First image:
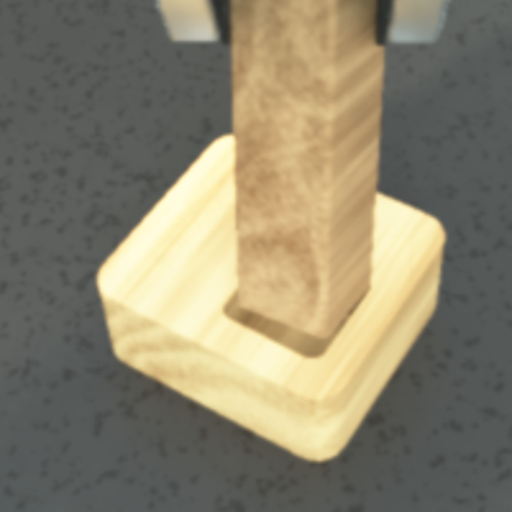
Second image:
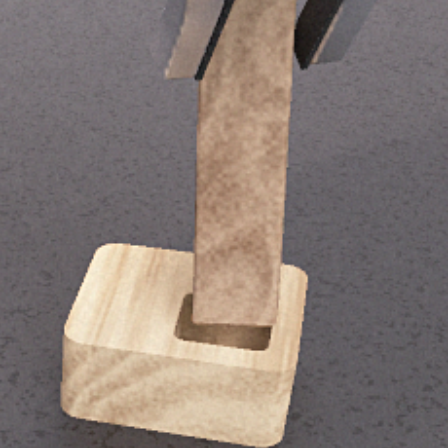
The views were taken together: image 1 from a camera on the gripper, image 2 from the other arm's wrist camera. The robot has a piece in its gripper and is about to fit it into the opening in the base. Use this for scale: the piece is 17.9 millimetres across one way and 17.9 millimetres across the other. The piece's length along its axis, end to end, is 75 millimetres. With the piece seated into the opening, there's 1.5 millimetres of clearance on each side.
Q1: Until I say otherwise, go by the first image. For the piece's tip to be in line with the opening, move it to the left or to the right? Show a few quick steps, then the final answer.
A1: Leading end at [305, 296], opening at [297, 297]
Gap along the axis ≈ 2.7 mm
Pushed straight in, it lands at [305, 305]
Its miss has a component of 7.9 px to the right
Scale that way ≈ 5.58 px/mm
Offset = 7.9 / 5.58 = 1.4 mm
Final answer: Left
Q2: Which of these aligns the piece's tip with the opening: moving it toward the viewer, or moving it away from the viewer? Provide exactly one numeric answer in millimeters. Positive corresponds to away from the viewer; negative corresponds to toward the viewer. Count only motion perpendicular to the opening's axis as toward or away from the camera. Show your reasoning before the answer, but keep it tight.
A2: The first image: leading end at [305, 296], opening at [297, 297]
The second image: leading end at [236, 314], opening at [225, 320]
Let g be the gap along the axis, d the offset away from the first image's camera, and s the offset to the right in the first image
s ≈ 1.4 mm
In the first image it looks 0.1 mm out along the axis: 0.6 g + 0.8 d = 0.1
In the second image it looks 1.8 mm out along the axis: 0.85 g + 0.46 d + 0.26 s = 1.8
Solving: g = 2.7 mm, d = -1.9 mm
Final answer: +1.9
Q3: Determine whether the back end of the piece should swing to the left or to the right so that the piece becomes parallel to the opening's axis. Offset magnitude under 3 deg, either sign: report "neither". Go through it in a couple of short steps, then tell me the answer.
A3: Leading end at [305, 296]
50 mm back along its center line: [309, 43]
If it were straight, that would be at [302, 89]
The difference has a component of 7.4 px to the right
At about 6.71 px/mm, that's 7.4 / 6.71 = 1.1 mm
Its back end leans asin(1.1 / 50) = 1° that way, so its leading end points to the left
Final answer: neither
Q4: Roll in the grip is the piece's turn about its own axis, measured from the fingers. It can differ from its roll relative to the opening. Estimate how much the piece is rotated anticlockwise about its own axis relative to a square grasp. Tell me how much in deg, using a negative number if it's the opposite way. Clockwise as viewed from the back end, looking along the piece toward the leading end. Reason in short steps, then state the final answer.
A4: Across its leading end, its midline runs from [266, 281] to [345, 311]
Square in the fingers, that would run from [259, 295] to [351, 297]
So it's rolled about 29° clockwise
Final answer: -29
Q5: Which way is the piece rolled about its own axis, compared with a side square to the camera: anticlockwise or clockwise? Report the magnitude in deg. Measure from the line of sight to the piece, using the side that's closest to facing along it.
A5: 29 deg clockwise
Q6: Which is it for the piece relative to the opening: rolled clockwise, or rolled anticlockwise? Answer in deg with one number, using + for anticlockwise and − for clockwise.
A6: +1
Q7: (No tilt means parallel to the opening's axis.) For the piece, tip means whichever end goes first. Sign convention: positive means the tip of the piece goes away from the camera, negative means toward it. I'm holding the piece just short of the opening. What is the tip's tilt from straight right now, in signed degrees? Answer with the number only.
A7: -14
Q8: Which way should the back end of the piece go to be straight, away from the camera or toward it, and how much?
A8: Toward the camera, 14 degrees.
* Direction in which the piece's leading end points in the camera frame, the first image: [0.00, 0.81, 0.59]
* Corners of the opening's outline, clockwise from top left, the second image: [185, 291], [276, 303], [268, 352], [171, 338]
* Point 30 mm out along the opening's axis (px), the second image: [242, 199]
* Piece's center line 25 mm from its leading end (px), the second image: [240, 202]
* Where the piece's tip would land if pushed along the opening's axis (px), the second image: [234, 324]
